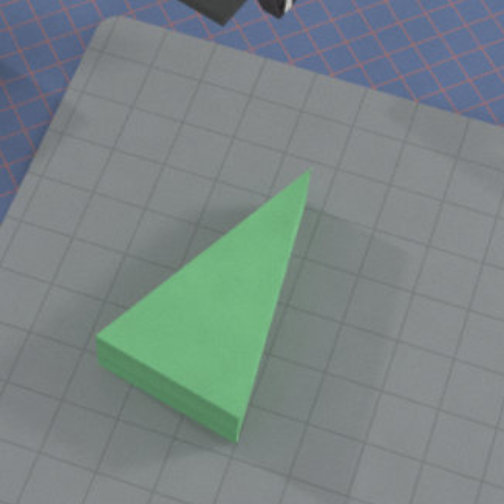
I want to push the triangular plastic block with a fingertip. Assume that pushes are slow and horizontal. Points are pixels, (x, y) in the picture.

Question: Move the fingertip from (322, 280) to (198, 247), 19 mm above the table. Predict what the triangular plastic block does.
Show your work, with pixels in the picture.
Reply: In the picture, it goes mostly left.
The center of mass is at (216, 318). Projected to the push's height, it's at (216, 311).
The push's line passes above the center of mass.
Pushing left, above the center of mass, turns it counterclockwise.
Answer: It slides, and turns counterclockwise by about 40° (seen from above).
